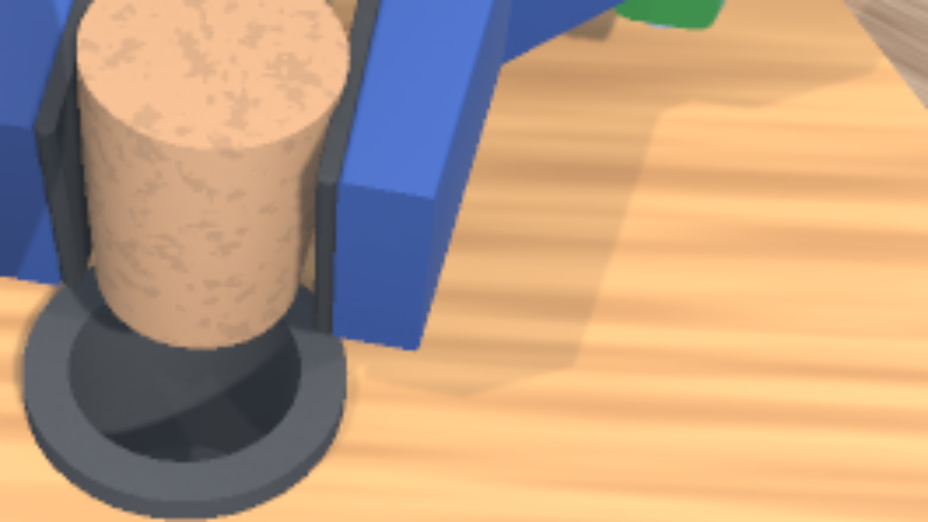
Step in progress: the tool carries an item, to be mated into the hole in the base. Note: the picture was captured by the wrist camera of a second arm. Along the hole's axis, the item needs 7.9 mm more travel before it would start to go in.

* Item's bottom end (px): (198, 267)
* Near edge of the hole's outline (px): (184, 462)
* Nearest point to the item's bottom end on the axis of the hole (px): (184, 300)
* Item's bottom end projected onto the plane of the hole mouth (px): (197, 334)
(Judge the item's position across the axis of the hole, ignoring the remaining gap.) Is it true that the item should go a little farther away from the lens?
No
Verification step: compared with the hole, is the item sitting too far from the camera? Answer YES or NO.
YES
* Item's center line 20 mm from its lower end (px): (211, 77)
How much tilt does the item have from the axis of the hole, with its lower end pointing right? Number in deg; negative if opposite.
-2
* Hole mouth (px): (184, 366)
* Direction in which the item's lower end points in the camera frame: [-0.06, 0.63, 0.77]
